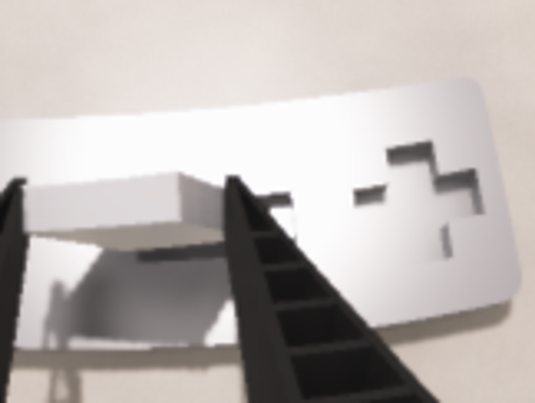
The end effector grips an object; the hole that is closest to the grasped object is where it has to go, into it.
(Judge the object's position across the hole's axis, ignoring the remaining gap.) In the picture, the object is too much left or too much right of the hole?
Too much left

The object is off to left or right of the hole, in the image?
Left

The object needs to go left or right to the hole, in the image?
Right

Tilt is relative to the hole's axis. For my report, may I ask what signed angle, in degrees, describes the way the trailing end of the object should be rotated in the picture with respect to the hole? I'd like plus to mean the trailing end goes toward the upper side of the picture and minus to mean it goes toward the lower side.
+7.4°

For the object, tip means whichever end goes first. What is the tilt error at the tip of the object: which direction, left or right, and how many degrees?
Right, 16.6°

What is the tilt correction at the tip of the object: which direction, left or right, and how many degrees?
Left, 16.6°

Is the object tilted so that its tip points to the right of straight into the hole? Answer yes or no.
yes
